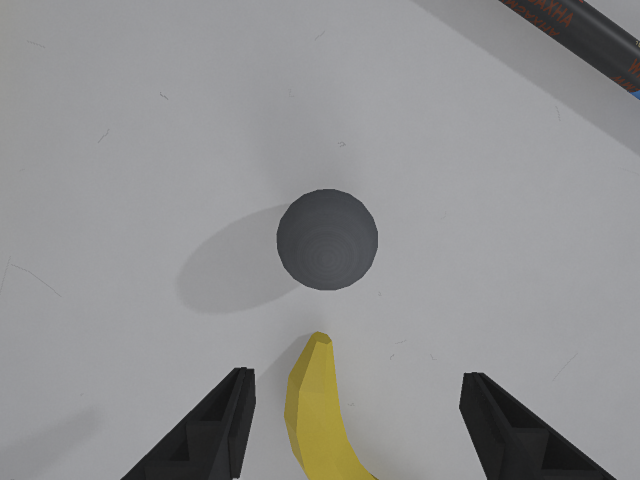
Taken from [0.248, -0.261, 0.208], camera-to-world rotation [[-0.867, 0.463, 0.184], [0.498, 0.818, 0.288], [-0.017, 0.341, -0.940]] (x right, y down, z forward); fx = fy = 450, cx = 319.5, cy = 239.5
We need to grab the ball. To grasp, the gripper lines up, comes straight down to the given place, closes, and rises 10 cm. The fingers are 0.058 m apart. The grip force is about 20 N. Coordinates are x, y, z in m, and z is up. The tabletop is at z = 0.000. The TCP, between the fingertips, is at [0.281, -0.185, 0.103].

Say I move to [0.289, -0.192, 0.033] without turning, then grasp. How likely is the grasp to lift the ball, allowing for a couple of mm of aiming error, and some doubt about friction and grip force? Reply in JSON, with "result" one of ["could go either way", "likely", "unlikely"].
{"result": "could go either way"}
